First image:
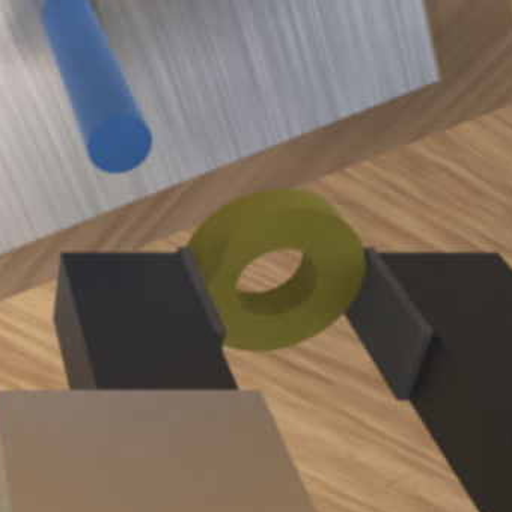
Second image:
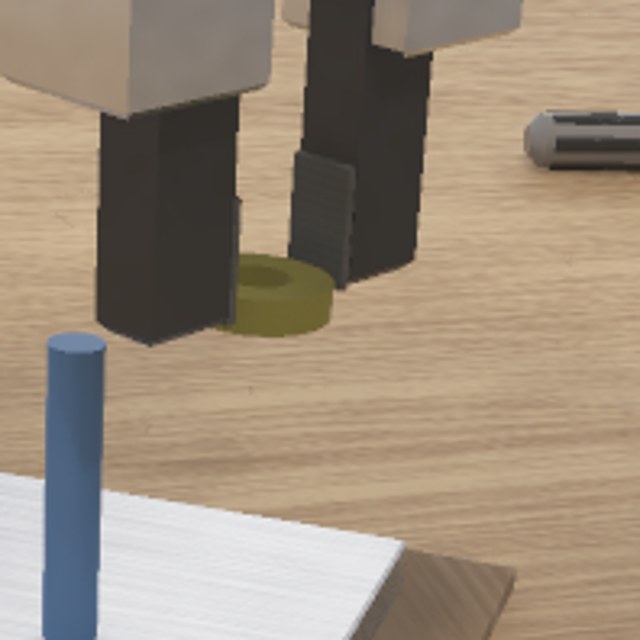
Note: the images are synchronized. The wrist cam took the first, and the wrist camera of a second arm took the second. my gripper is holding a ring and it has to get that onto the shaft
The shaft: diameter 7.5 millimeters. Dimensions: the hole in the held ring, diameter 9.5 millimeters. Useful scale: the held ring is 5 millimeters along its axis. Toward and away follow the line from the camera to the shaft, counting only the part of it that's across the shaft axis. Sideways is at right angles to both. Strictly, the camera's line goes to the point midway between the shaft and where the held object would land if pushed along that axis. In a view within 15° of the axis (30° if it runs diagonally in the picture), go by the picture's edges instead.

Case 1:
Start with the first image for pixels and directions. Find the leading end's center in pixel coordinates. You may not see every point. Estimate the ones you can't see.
[262, 260]
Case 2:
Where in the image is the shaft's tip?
[119, 145]
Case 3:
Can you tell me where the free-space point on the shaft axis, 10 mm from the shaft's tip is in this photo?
[137, 187]
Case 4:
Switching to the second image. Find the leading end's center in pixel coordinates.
[252, 312]
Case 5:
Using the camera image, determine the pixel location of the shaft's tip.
[76, 342]
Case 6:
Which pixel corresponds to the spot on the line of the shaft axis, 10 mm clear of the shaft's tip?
[78, 267]
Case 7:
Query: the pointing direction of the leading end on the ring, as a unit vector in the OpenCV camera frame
[-0.10, 0.89, 0.44]
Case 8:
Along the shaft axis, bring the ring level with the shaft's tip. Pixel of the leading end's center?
[250, 340]
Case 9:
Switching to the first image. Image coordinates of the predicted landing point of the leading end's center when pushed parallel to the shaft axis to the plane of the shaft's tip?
[253, 242]
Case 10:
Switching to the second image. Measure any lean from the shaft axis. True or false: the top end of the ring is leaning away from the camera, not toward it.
True
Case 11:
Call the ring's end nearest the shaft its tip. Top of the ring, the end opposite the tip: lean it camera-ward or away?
Camera-ward
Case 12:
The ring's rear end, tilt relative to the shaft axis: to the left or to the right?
right
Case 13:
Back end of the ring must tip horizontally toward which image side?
Left
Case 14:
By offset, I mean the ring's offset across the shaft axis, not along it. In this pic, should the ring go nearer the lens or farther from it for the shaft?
Nearer
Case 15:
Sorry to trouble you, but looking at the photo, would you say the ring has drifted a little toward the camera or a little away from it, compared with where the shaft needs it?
away
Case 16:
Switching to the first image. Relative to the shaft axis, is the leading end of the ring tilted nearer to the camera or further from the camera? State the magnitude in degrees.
1 degree nearer
